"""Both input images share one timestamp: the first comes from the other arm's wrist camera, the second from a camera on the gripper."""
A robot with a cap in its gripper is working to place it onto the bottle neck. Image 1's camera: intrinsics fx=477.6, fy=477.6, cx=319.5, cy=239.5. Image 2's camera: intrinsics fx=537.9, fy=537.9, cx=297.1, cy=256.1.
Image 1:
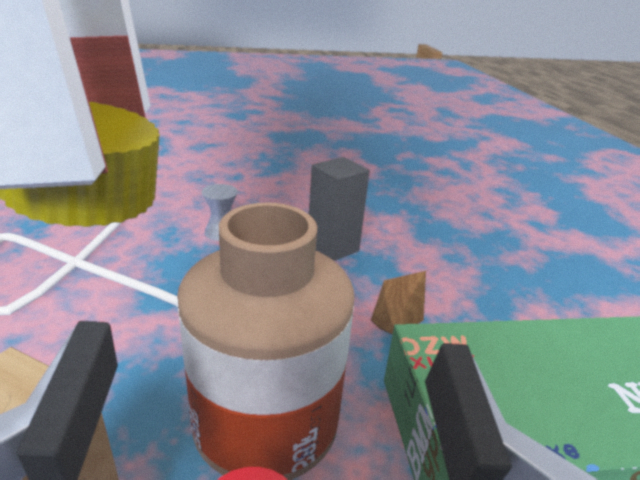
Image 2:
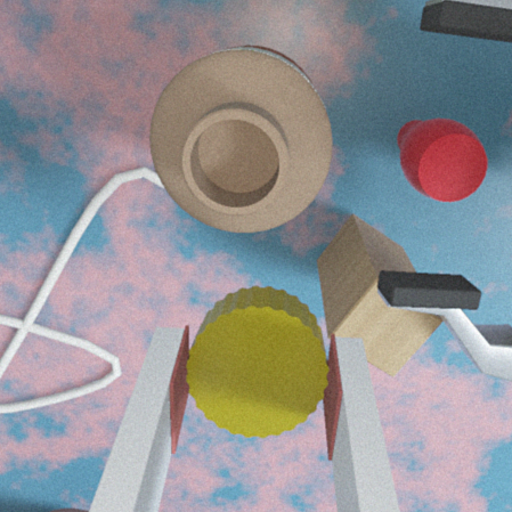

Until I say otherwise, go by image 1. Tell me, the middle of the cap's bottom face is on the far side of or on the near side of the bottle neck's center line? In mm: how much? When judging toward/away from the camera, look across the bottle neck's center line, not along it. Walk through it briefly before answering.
Image 1: leading end at [82, 191], bottle neck at [268, 224]
Image 2: leading end at [260, 346], bottle neck at [235, 164]
Let g be the gap along the axis, d the offset away from image 1's camera, and s the offset to the right in image 1
s ≈ -44.3 mm
In image 1 it looks 6.9 mm out along the axis: 0.87 g + 0.48 d + 0.1 s = 6.9
In image 2 it looks 22.0 mm across the axis (right is positive): -0.87 d - 0.48 s = 22.0
Solving: g = 13.5 mm, d = -0.8 mm
So: 0.8 mm to the near side
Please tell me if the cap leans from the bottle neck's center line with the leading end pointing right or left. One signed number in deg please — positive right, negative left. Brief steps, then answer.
Leading end at [82, 191]
10 mm back along its center line: [81, 151]
If it were straight, that would be at [73, 151]
The difference has a component of 8.2 px right
At about 4.91 px/mm, that's 8.2 / 4.91 = 1.7 mm
Its tail end leans asin(1.7 / 10) = 10° that way, so its leading end points left
So: -10
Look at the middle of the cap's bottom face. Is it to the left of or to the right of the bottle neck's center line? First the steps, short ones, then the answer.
Leading end at [82, 191], bottle neck at [268, 224]
Gap along the axis ≈ 13.2 mm
Pushed straight on, it lands at [92, 239]
Its miss has a component of 176.4 px left
Scale that way ≈ 3.98 px/mm
Offset = 176.4 / 3.98 = 44.3 mm
So: Left
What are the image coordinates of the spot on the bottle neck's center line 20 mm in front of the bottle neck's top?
[269, 155]
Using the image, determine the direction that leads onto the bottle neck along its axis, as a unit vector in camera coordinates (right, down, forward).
[-0.07, 0.85, 0.52]
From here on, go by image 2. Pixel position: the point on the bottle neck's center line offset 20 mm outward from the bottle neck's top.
[227, 186]
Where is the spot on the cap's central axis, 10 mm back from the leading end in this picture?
[258, 362]
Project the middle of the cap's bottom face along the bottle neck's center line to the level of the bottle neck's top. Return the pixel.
[262, 320]
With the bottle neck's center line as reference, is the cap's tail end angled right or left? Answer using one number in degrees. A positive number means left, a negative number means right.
2
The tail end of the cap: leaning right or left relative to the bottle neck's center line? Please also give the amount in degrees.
2 degrees left
